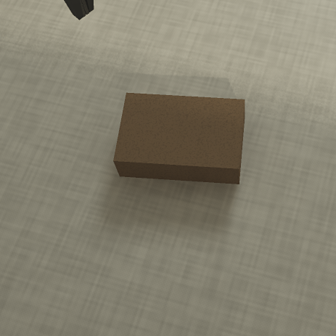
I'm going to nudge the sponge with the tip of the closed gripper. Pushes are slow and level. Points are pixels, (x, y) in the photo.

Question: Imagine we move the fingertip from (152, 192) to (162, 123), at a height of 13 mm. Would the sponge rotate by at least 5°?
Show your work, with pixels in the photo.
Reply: In the photo, it goes mostly up.
The center of mass is at (182, 138).
The push's line passes left of the center of mass.
Pushing up, left of the center of mass, turns it clockwise.
Answer: Yes.
